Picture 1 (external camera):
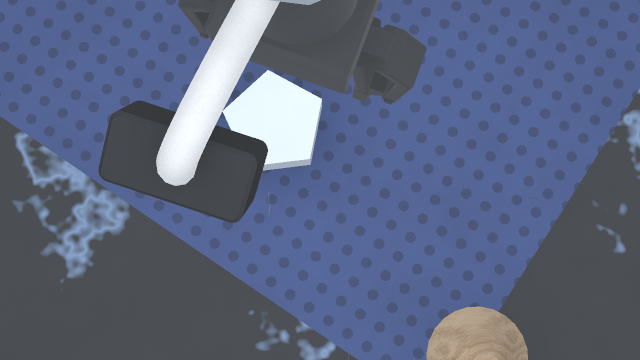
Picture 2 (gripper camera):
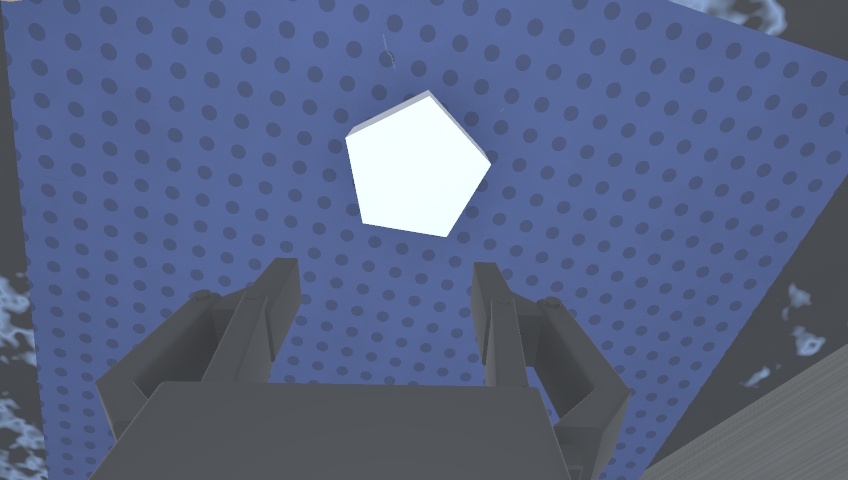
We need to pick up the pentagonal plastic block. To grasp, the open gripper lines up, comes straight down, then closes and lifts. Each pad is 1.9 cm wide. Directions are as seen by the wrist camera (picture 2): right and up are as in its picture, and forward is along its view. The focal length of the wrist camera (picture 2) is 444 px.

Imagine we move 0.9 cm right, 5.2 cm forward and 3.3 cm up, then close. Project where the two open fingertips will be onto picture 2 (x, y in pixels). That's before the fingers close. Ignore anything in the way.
[349, 204] and [479, 207]

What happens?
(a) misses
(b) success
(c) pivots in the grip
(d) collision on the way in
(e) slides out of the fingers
b
